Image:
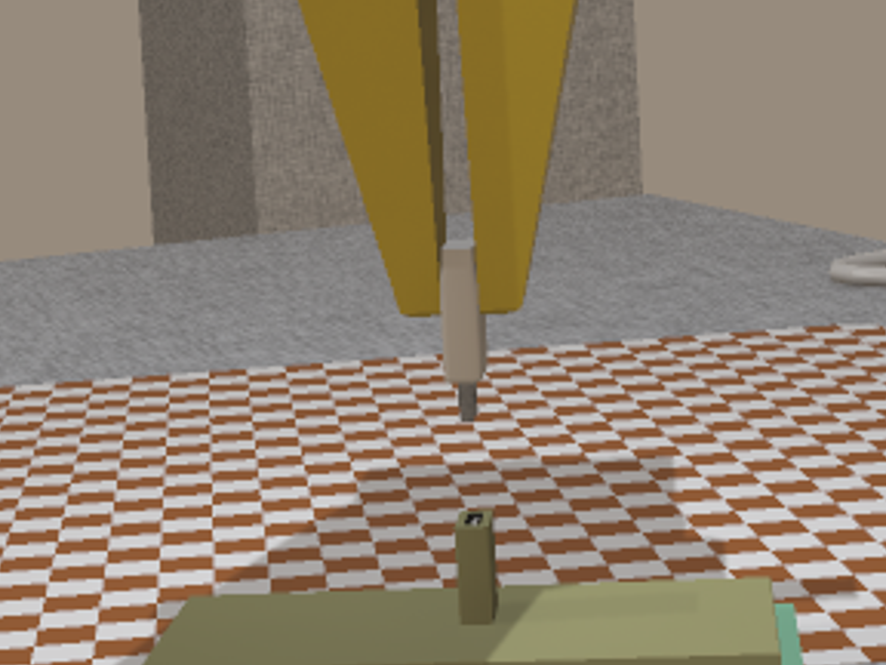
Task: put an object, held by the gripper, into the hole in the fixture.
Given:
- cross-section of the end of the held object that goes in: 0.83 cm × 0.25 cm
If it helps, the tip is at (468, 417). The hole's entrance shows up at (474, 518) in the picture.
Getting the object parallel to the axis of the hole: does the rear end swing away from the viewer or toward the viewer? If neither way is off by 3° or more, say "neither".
neither

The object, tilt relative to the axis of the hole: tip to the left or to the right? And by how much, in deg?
0°

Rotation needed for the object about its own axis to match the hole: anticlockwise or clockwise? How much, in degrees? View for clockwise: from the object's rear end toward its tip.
Can't tell exactly from this view: somewhere between 13° clockwise and 16° anticlockwise. I'd look again from closer, or from another side.
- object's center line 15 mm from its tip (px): (464, 327)
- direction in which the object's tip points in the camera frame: [0.05, 1.00, 0.07]
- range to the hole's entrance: 41.7 cm
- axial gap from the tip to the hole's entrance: 17 mm
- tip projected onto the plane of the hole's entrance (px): (474, 518)
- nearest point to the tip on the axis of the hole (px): (468, 417)
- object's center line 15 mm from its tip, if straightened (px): (464, 327)
